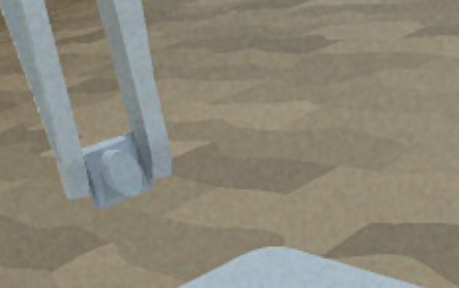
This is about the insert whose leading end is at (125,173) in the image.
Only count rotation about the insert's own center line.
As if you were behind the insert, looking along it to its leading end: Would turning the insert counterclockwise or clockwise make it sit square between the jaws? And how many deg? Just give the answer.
Counterclockwise, 7°

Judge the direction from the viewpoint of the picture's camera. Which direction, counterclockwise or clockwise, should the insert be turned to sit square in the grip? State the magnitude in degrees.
Clockwise, 7°

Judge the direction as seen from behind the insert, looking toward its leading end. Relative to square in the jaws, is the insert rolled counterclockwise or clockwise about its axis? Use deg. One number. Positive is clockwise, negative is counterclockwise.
7

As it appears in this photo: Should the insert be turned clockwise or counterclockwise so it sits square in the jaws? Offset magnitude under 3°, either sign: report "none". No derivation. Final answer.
Clockwise
